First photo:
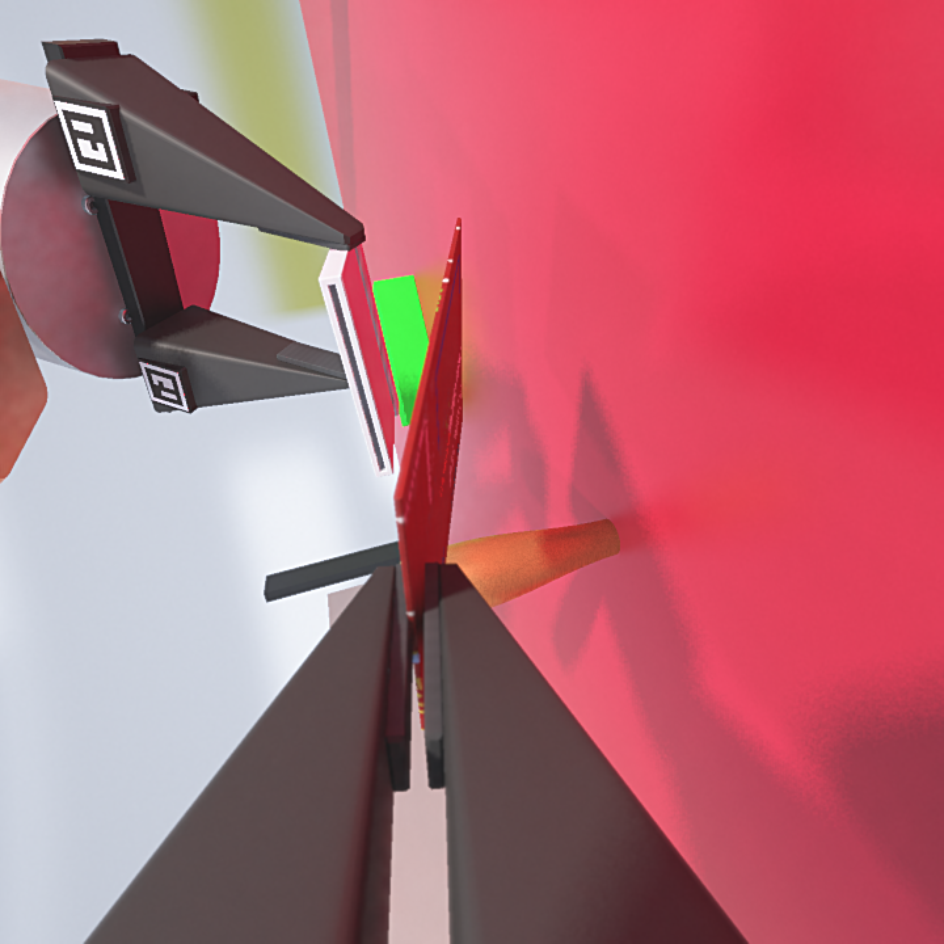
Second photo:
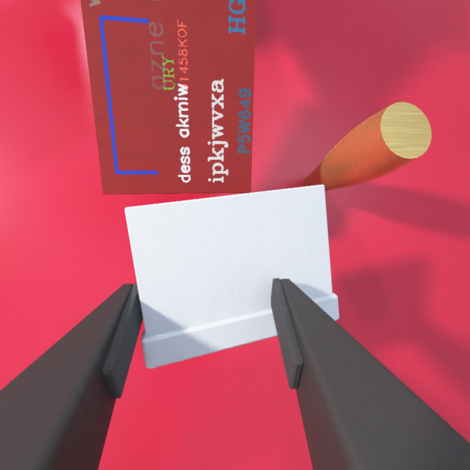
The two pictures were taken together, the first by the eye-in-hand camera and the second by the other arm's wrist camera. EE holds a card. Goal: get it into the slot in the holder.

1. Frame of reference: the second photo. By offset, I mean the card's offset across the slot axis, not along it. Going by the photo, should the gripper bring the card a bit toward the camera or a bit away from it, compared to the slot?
A bit toward the camera, 25.7 mm.
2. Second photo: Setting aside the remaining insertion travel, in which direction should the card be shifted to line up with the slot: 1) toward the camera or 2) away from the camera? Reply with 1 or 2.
1
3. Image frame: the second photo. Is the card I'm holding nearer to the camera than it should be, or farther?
It's farther than it should be.
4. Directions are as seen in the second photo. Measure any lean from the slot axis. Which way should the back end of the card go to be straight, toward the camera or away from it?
Away from the camera, by 9°.
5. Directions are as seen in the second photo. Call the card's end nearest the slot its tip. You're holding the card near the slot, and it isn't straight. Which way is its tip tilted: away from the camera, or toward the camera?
away
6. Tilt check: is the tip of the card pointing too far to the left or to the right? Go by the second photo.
left
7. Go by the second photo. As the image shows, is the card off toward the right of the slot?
No
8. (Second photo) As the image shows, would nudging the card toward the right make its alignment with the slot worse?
No
